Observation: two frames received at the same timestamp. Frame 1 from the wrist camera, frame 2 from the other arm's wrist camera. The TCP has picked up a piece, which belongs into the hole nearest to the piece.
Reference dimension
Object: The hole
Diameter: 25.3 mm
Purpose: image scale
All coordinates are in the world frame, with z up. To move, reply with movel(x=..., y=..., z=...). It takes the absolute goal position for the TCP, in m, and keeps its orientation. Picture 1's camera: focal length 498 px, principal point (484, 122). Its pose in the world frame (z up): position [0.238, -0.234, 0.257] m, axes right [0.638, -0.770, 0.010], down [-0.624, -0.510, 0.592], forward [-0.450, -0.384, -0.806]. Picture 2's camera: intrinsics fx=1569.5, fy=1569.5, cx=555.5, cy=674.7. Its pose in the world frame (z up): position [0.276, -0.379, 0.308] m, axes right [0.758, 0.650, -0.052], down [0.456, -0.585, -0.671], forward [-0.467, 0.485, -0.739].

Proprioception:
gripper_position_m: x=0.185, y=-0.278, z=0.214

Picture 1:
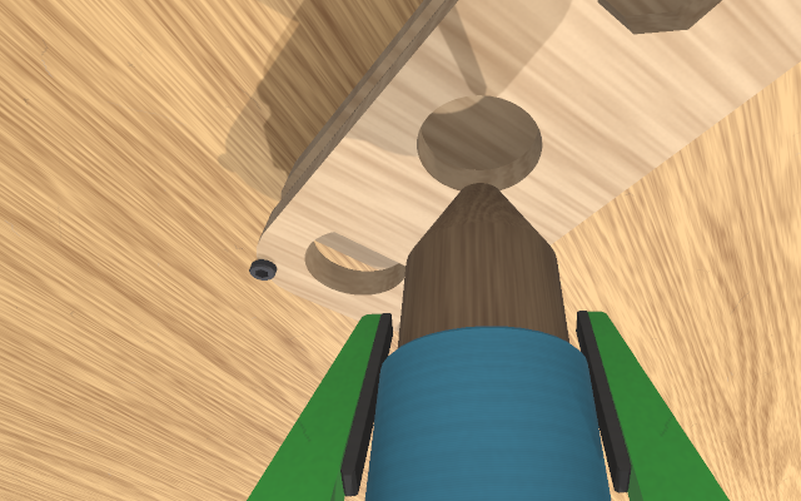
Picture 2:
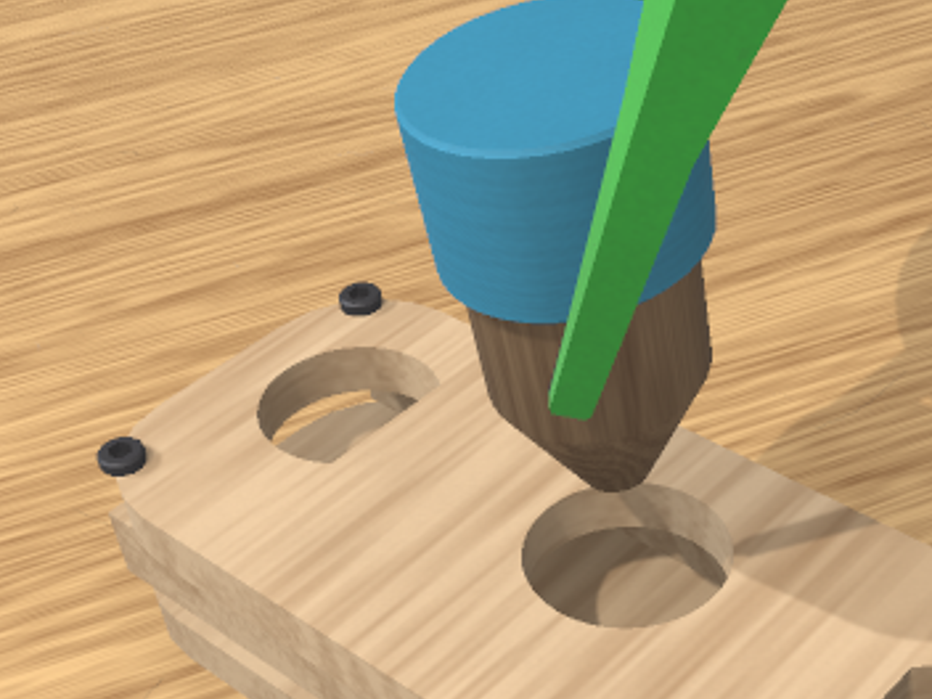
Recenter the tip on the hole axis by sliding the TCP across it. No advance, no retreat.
movel(x=0.186, y=-0.277, z=0.214)

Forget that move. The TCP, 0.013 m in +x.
movel(x=0.198, y=-0.278, z=0.214)
